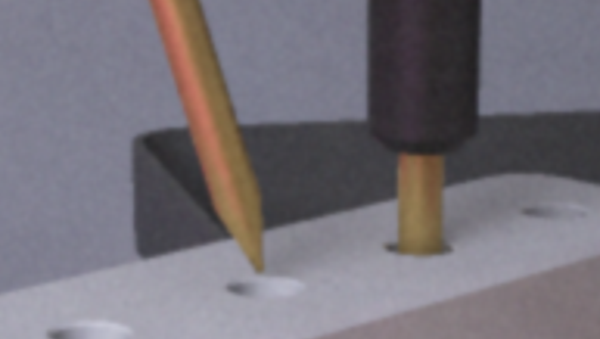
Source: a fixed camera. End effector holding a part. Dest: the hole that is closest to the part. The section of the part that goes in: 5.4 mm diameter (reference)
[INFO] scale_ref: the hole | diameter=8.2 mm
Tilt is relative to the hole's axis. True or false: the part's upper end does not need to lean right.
false
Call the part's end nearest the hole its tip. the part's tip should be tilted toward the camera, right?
no
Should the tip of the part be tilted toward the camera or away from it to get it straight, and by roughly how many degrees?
Away from the camera, 9°
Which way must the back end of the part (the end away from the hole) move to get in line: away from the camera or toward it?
Toward it
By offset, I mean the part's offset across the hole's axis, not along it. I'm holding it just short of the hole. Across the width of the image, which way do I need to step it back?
To the right.
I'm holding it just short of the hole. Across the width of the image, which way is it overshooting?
To the left.
